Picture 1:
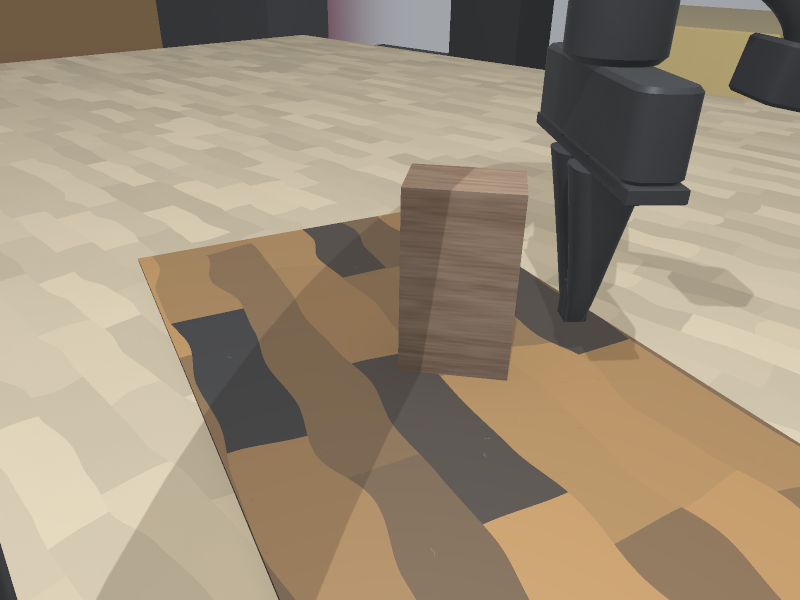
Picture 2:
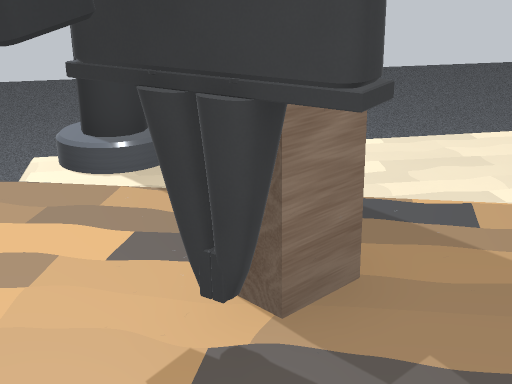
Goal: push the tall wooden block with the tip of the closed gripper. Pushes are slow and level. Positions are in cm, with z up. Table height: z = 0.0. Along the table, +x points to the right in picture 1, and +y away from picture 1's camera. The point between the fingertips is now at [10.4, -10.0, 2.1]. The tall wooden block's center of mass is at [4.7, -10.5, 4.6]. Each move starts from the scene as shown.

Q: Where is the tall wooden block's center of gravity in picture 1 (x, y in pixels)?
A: [460, 273]

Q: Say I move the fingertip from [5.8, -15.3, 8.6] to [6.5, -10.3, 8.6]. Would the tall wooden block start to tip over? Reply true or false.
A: true

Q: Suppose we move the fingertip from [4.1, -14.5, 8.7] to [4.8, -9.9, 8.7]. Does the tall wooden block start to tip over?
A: Yes

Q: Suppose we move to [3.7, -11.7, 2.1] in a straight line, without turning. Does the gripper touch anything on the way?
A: Yes
